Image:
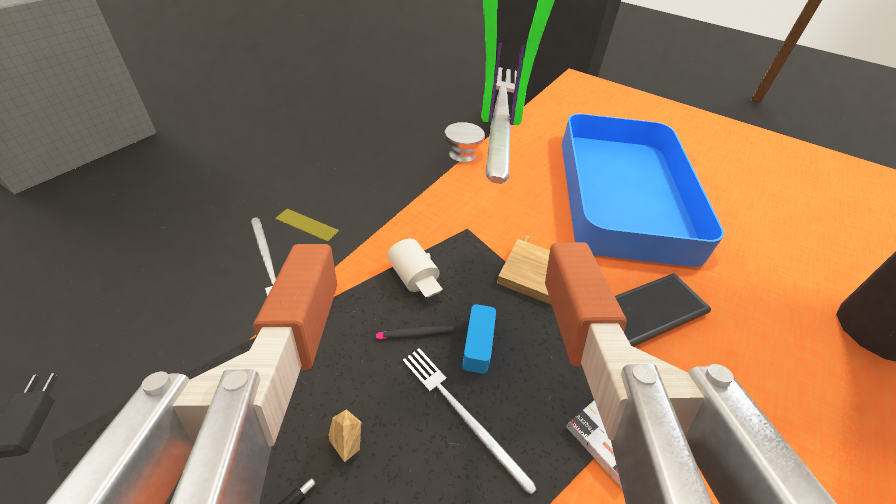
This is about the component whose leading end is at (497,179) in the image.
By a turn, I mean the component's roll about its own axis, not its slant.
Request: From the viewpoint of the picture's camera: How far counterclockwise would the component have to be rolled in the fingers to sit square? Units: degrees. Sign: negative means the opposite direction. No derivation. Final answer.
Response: 5
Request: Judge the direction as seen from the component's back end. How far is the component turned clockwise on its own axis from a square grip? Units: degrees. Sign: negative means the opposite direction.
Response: -5
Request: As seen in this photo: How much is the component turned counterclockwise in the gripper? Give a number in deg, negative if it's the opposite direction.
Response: -5
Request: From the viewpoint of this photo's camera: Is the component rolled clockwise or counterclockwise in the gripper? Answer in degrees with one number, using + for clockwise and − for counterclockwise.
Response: 5
